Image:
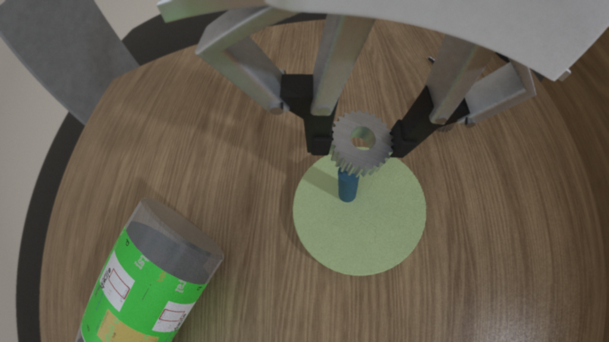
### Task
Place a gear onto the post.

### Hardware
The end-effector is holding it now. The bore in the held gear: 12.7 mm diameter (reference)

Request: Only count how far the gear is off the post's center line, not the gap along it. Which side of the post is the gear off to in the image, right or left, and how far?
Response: Right, 3.5 mm
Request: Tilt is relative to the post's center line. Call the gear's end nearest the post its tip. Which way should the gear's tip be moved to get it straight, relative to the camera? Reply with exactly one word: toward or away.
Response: toward
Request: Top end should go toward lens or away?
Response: away
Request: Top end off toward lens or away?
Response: toward
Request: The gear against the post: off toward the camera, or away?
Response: away
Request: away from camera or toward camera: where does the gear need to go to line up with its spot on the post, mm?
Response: toward camera, 10.4 mm
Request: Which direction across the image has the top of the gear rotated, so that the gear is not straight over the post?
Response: Right
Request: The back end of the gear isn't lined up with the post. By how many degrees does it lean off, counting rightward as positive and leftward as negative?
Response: +10.0°
